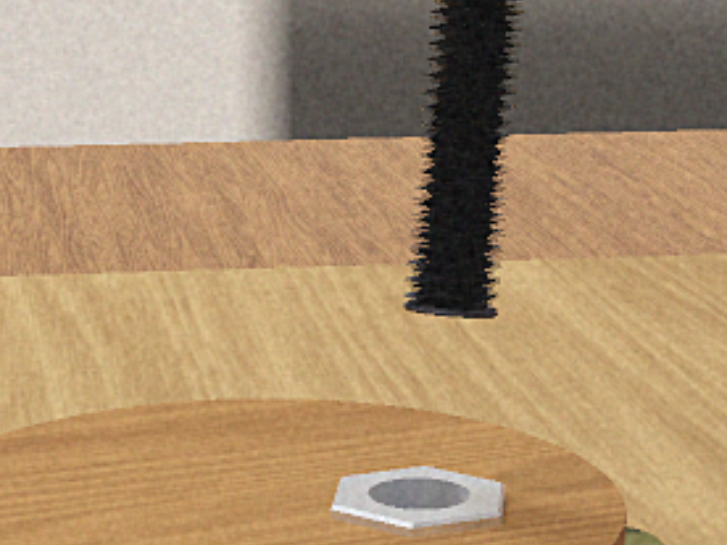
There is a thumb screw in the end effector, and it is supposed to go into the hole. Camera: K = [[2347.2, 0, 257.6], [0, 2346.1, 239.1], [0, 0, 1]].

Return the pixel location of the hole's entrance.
(419, 493)
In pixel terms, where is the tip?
(449, 313)
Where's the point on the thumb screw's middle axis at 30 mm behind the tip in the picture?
(476, 19)
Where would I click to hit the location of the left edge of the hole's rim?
(367, 492)
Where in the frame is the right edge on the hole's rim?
(470, 494)
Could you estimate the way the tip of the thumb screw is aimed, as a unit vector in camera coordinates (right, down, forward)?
[-0.09, 0.99, 0.05]
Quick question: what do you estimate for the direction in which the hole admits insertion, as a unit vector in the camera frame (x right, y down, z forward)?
[0.00, 0.98, 0.21]
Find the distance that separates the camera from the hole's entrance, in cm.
24.1 cm
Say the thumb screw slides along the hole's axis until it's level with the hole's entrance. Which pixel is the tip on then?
(447, 479)
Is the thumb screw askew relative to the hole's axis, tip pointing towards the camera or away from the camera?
Towards
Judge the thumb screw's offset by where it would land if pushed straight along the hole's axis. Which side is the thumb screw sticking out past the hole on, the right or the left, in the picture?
right
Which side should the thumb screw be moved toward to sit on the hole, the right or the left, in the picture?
left
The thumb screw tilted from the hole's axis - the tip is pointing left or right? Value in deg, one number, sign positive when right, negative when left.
-4
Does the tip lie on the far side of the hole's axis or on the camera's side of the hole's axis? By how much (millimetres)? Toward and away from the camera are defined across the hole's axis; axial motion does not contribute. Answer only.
Far side, 4.7 mm
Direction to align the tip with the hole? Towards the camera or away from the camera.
Towards
